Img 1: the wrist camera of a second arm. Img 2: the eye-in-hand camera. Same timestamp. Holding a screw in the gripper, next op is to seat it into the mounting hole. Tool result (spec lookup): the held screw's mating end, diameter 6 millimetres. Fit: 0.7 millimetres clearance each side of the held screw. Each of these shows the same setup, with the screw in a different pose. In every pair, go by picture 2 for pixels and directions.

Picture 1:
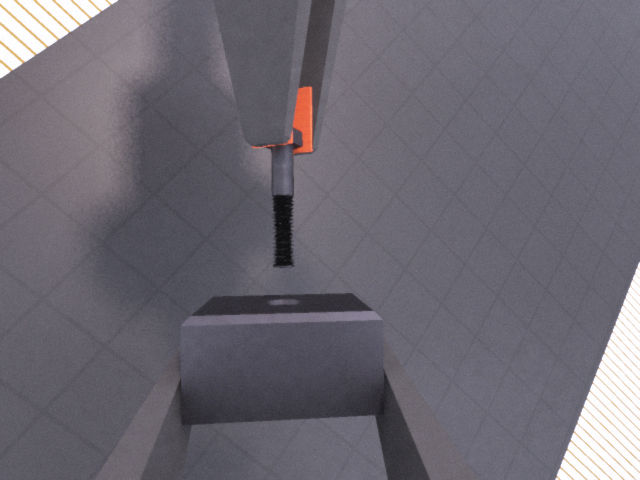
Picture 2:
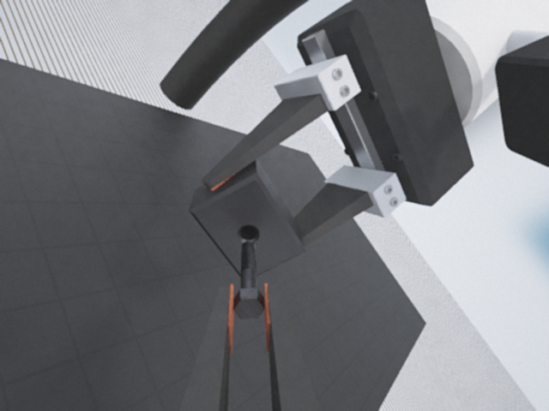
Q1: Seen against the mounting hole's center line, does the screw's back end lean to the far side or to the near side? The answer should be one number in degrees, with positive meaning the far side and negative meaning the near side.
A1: 0
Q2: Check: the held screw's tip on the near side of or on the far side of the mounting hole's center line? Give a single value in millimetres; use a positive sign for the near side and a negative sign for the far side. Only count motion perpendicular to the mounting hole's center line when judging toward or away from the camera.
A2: 0.0
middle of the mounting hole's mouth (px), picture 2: (248, 234)
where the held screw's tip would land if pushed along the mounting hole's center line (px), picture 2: (248, 234)

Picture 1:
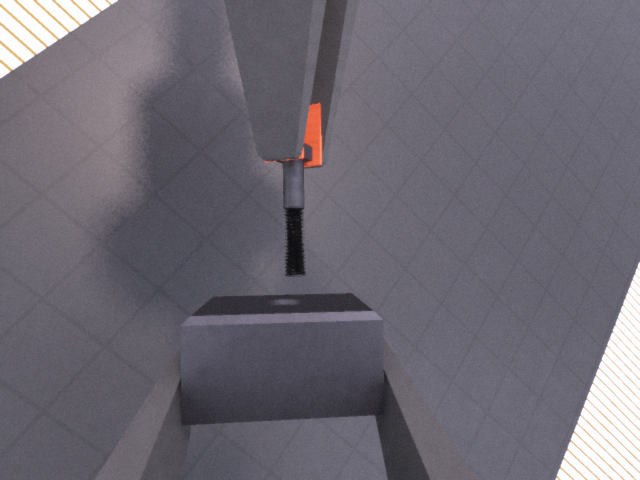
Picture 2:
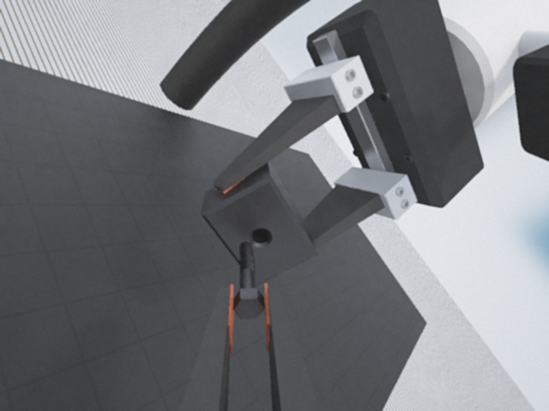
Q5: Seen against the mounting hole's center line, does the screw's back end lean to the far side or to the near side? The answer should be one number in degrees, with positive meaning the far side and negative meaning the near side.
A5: 0
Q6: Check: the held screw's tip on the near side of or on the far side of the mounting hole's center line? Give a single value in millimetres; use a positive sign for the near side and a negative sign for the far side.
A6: 0.3
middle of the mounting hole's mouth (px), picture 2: (260, 237)
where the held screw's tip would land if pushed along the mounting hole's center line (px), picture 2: (246, 237)

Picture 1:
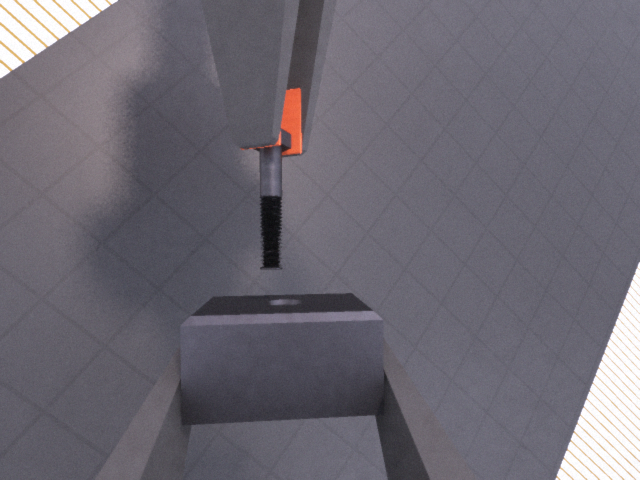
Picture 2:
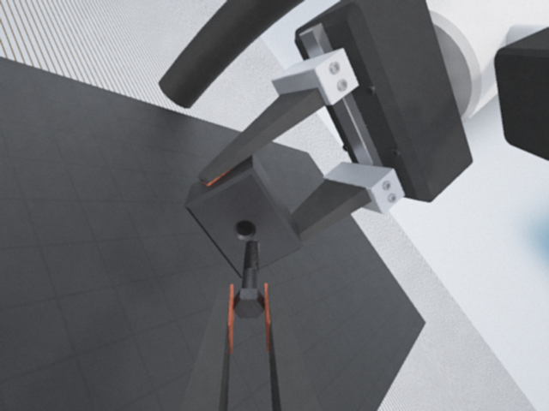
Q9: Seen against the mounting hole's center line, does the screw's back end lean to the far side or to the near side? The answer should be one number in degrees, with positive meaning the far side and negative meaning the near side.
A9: 1
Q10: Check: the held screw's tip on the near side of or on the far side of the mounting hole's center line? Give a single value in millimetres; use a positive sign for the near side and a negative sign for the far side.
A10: -1.9
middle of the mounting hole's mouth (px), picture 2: (244, 230)
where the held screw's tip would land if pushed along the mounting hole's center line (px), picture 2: (252, 233)
